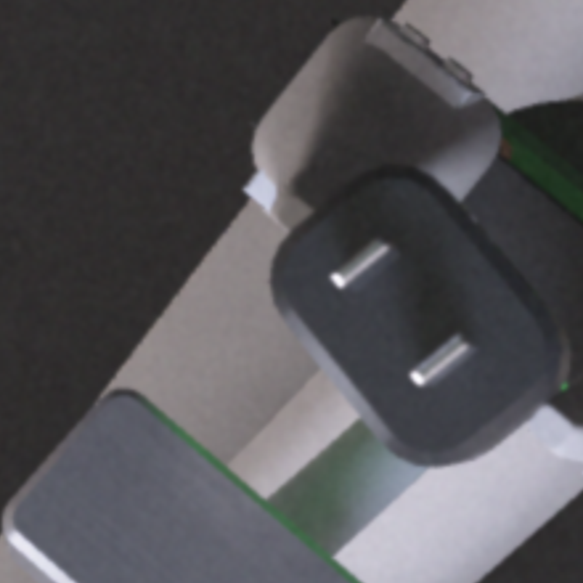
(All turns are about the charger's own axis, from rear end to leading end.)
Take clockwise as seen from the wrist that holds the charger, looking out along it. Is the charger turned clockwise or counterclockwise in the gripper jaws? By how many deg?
Counterclockwise, 11°
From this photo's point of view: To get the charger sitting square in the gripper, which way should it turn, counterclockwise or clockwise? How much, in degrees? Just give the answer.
Counterclockwise, 11°
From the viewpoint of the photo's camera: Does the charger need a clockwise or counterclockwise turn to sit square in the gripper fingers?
Counterclockwise
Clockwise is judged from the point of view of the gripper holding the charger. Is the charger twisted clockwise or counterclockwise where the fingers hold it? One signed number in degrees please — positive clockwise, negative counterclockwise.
-11
